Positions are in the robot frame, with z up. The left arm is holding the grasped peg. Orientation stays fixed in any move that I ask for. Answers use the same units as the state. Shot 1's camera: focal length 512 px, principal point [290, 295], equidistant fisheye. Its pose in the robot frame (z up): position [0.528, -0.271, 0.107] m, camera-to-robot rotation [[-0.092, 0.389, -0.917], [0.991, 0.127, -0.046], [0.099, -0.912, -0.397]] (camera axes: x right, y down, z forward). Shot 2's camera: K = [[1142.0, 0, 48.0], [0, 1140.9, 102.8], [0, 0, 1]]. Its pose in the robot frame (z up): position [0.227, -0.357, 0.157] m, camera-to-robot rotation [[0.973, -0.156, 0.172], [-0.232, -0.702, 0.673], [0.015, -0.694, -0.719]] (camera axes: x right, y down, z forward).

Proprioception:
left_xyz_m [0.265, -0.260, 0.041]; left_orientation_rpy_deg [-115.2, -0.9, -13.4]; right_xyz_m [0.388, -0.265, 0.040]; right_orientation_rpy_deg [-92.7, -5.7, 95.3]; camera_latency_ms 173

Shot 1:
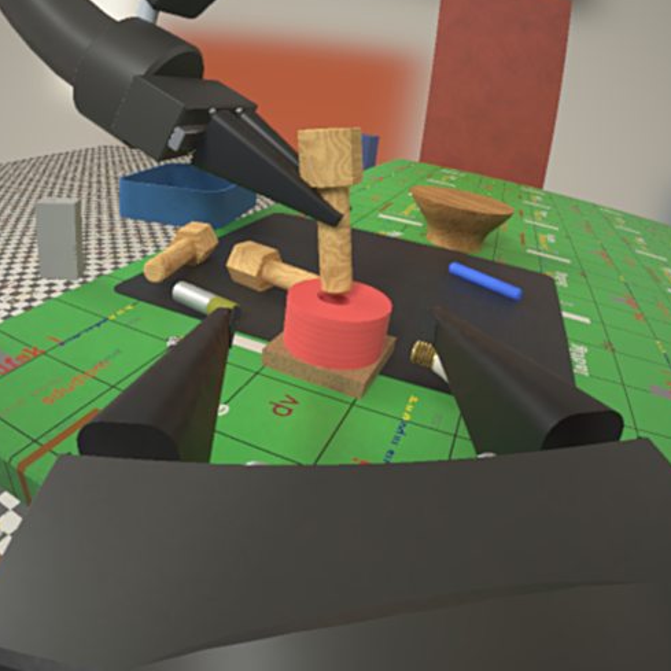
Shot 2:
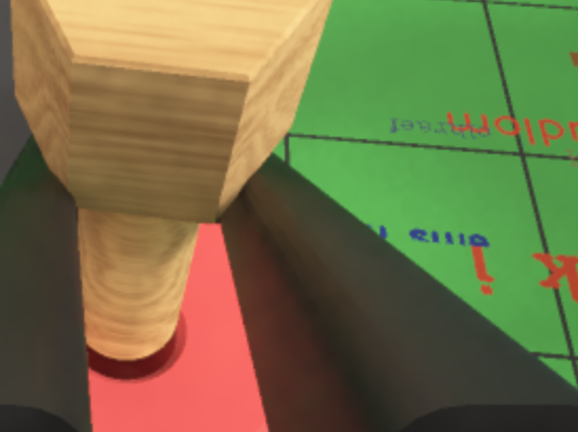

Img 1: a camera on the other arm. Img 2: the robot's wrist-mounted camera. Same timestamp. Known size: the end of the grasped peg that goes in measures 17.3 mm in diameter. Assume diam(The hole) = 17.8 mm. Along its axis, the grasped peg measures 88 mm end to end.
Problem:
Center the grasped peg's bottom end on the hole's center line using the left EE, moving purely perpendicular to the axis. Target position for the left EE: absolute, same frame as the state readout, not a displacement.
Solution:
[0.265, -0.260, 0.041]

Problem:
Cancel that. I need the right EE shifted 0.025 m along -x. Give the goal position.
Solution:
[0.363, -0.265, 0.040]
